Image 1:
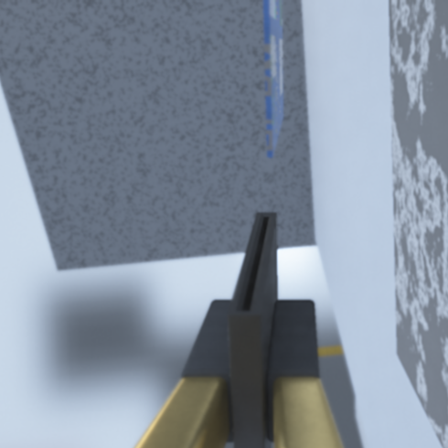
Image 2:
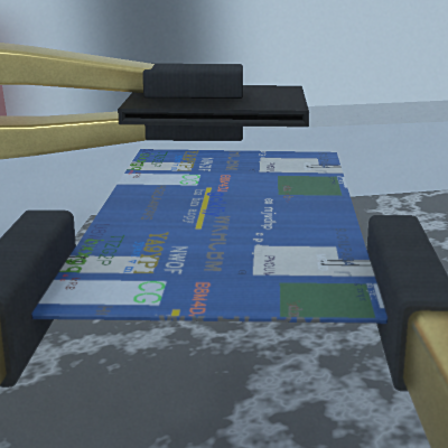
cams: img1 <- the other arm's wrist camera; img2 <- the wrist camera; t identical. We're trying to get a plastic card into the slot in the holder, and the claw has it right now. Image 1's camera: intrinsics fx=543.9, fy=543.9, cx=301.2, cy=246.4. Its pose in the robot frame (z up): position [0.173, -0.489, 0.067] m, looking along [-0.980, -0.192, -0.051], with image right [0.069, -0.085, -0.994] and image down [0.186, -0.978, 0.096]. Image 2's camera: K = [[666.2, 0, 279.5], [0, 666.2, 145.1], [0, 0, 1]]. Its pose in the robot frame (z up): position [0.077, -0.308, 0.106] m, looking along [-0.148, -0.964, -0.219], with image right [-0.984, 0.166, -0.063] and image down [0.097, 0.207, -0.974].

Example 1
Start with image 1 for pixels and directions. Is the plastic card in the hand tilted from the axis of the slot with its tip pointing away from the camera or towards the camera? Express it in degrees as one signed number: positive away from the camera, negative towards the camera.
1
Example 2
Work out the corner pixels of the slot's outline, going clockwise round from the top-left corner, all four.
(263, 215), (269, 215), (249, 306), (241, 306)
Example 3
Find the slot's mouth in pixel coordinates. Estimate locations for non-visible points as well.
(258, 250)
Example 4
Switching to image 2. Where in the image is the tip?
(238, 151)
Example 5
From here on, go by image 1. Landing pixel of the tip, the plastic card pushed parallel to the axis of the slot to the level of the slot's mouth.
(278, 237)
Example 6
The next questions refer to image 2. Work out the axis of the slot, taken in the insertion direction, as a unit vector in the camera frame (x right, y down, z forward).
[-0.03, -0.29, 0.96]
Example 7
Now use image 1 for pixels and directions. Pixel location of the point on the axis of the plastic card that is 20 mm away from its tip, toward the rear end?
(275, 26)
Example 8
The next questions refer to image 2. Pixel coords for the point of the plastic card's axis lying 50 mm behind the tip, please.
(226, 224)
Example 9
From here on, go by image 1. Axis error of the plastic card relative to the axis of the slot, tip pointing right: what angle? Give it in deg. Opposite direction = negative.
0
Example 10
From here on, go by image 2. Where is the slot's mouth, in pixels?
(214, 117)
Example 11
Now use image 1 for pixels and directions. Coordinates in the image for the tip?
(277, 132)
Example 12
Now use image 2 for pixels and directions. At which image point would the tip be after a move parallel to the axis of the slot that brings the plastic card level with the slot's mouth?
(241, 130)
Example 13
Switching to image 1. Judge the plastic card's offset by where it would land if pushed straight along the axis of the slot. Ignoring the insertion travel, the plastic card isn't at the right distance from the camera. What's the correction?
Bring it closer to the camera.
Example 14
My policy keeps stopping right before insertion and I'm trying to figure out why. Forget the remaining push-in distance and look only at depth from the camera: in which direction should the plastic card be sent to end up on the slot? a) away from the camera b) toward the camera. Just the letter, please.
b
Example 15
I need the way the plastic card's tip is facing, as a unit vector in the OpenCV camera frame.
[0.00, 0.94, 0.34]
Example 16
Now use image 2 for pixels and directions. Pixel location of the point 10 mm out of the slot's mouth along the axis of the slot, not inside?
(211, 126)
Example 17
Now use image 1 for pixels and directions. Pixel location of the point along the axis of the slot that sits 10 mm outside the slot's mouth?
(257, 202)
